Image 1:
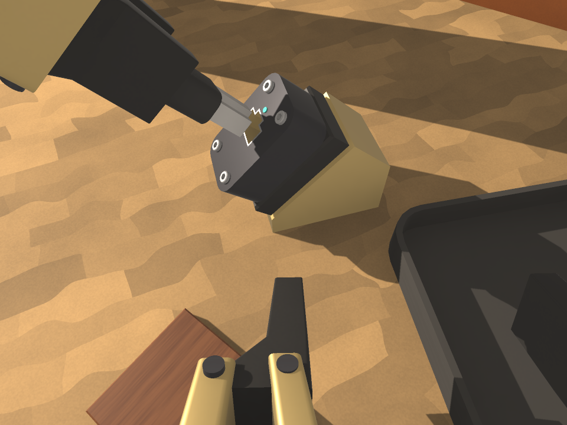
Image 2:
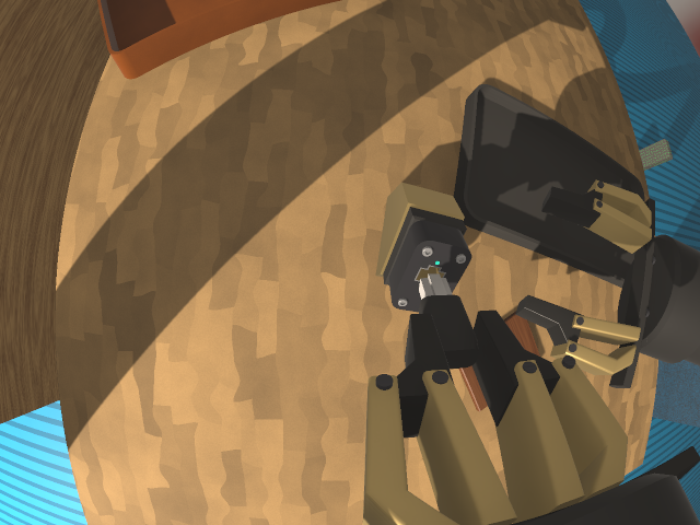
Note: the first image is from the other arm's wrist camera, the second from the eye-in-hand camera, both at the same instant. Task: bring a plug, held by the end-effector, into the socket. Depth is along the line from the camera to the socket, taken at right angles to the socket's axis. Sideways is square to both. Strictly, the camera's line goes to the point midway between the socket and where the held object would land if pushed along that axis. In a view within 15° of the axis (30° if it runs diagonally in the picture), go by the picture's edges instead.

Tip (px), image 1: (240,121)
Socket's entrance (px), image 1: (250,126)
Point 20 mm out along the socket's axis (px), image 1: (203,103)
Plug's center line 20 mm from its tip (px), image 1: (194,93)
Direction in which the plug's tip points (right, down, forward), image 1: [0.66, 0.28, 0.70]
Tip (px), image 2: (432,283)
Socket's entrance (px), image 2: (430,276)
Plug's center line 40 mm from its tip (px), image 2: (454,350)
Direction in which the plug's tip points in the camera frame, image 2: [-0.02, -0.55, 0.83]
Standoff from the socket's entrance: 4.6 mm
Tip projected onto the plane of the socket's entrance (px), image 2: (430,276)
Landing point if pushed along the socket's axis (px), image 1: (250,126)
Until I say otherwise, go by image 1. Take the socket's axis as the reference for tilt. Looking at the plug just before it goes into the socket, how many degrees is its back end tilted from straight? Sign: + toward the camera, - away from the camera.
+2°
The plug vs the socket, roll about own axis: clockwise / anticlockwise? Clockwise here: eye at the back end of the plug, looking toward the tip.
Anticlockwise
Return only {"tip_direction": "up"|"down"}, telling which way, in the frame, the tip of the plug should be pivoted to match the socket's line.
{"tip_direction": "up"}
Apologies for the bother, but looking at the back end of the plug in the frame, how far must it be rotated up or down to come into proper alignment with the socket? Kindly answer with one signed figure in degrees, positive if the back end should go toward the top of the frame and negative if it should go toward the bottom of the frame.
-5°
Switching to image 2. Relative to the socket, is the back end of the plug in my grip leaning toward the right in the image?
Yes
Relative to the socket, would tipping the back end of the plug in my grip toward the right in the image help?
No
